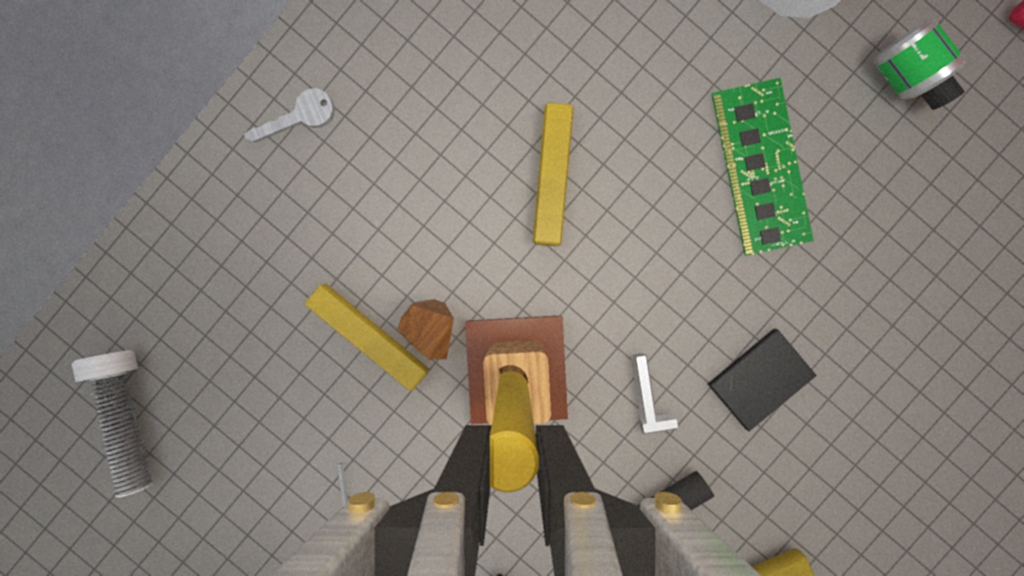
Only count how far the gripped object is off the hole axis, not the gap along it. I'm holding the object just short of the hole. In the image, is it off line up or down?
down
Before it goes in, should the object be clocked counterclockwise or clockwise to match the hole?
counterclockwise
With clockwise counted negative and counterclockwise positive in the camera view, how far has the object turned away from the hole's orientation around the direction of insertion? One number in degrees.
-3°
